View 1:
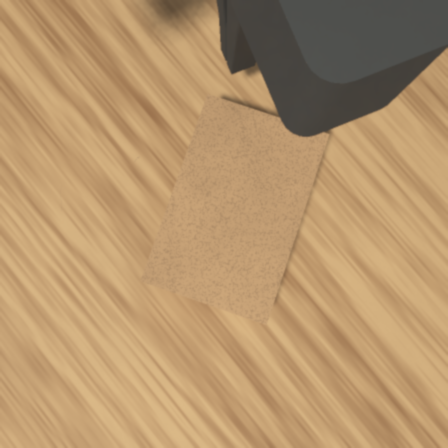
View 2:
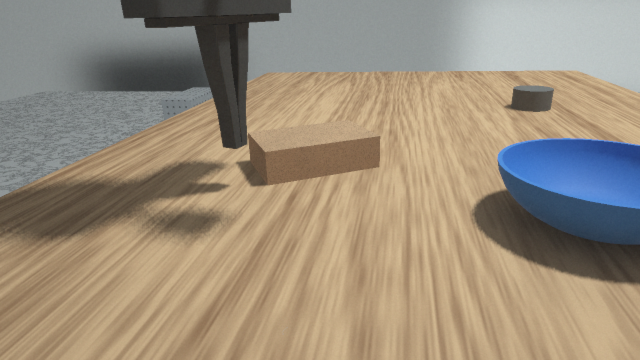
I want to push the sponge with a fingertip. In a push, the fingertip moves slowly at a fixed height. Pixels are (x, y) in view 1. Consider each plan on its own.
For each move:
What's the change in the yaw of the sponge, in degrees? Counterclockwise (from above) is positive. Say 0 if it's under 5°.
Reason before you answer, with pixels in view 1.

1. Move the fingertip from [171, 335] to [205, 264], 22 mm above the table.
Center of mass: [235, 210]
Looking along the push, its line passes 1 mm left of the center of mass.
That leaves almost no lever to turn it.
Answer: 0

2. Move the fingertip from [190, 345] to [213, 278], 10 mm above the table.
Center of mass: [235, 210]
Looking along the push, its line passes 1 mm right of the center of mass.
That leaves almost no lever to turn it.
Answer: 0

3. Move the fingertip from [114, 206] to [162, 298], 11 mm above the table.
Center of mass: [235, 210]
Looking along the push, its line passes 59 mm right of the center of mass.
Pushing on the right turns it counterclockwise.
Answer: 15

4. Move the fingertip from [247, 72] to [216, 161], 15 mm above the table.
Center of mass: [235, 210]
Looking along the push, its line passes 19 mm right of the center of mass.
Pushing on the right turns it counterclockwise.
Answer: 14

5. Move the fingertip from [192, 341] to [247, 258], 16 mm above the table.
Center of mass: [235, 210]
Looking along the push, its line passes 20 mm right of the center of mass.
Pushing on the right turns it counterclockwise.
Answer: 14

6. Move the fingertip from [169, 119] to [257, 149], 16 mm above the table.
Center of mass: [235, 210]
Looking along the push, its line passes 37 mm left of the center of mass.
Pushing on the left turns it clockwise.
Answer: -31

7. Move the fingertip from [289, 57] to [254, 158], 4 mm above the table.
Center of mass: [235, 210]
Looking along the push, its line passes 1 mm left of the center of mass.
That leaves almost no lever to turn it.
Answer: 0

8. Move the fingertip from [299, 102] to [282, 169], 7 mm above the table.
Center of mass: [235, 210]
Looking along the push, its line passes 20 mm left of the center of mass.
Pushing on the left turns it clockwise.
Answer: -11
